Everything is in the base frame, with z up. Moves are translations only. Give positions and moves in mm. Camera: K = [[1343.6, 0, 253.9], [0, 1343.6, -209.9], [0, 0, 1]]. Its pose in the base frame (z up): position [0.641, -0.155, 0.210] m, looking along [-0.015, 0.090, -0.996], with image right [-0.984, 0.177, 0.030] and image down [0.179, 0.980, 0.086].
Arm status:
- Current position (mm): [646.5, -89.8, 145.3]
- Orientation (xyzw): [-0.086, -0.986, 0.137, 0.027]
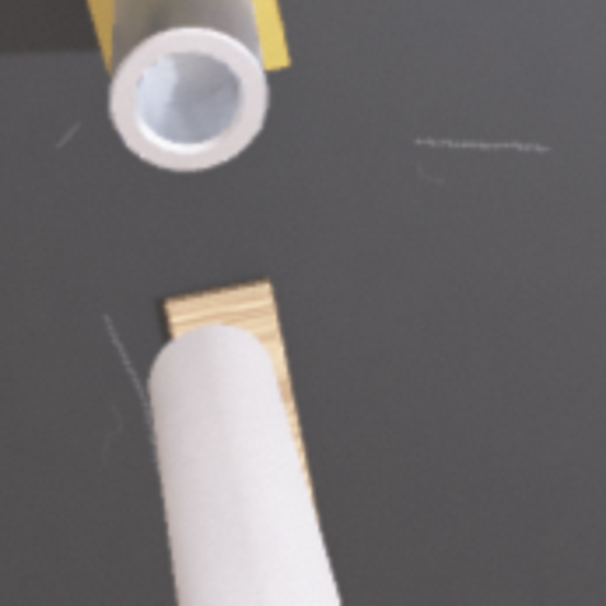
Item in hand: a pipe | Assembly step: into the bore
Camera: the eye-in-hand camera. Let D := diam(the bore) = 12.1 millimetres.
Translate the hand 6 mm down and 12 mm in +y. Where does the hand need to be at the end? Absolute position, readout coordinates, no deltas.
[646.5, -77.8, 139.3]
